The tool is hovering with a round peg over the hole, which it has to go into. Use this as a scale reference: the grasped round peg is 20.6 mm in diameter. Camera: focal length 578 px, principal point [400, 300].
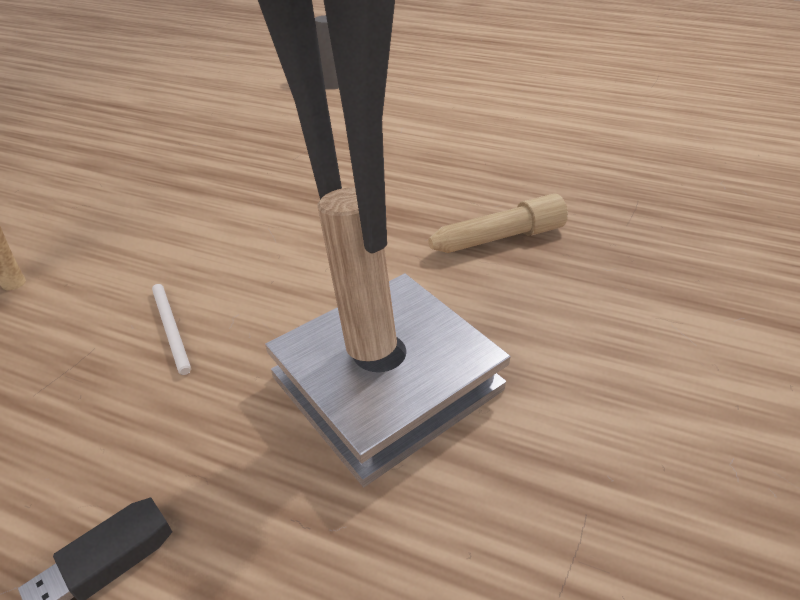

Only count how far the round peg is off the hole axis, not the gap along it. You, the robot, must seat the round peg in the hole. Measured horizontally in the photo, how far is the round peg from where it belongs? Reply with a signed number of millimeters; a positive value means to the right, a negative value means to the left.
-3.0 mm

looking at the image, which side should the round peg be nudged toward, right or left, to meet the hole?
right

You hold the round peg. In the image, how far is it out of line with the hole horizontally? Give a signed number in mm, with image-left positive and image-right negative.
+3.0 mm

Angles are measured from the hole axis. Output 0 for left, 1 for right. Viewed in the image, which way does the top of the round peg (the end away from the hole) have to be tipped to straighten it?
1

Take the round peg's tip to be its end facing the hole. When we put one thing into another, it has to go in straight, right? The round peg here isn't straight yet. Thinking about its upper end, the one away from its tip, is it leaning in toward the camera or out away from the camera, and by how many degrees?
Out away from the camera, 6.6 degrees.

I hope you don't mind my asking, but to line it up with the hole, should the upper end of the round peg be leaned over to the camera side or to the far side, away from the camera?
Camera side
